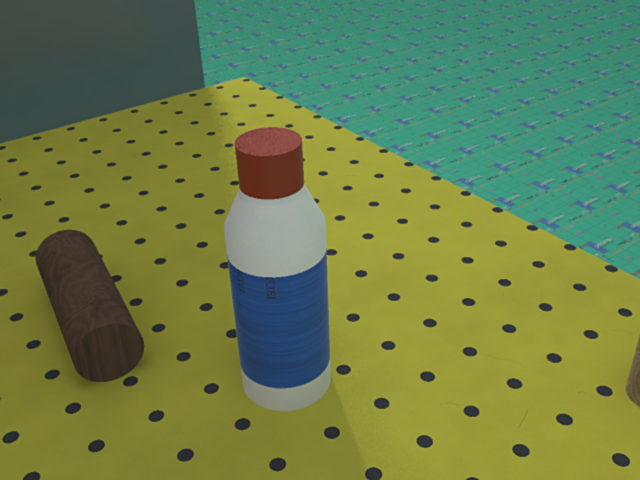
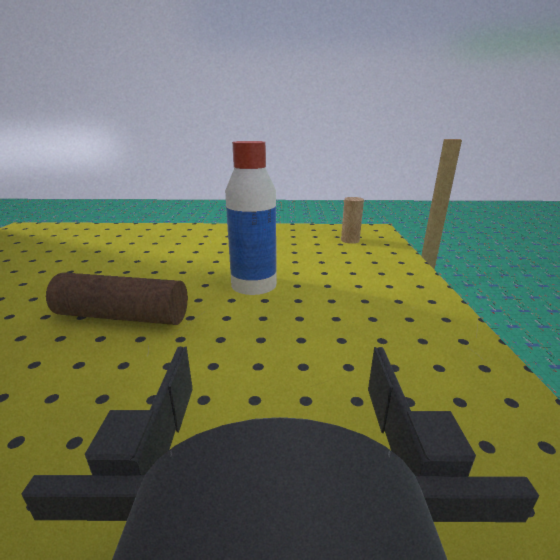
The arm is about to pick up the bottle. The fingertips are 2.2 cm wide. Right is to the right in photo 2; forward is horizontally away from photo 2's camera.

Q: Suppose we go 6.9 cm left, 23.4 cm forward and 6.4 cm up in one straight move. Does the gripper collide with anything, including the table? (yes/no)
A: yes
